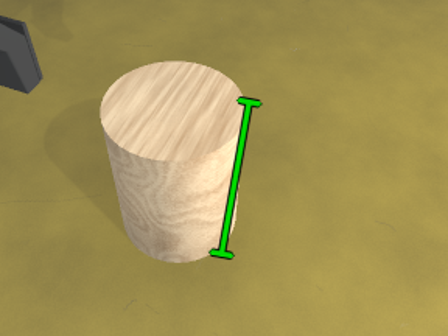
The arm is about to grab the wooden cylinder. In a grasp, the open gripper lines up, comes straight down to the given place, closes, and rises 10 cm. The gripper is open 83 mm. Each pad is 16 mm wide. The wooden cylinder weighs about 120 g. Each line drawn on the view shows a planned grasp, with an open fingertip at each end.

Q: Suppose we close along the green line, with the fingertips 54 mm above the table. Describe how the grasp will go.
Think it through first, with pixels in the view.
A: Open fingertips: (221, 253) and (249, 102)
Way in: clear.
The fingers overlap it by 21 mm from their tips.
They meet a corner or a slope.
That's too steep for friction to hold.
Answer: It slips out as the fingers close.
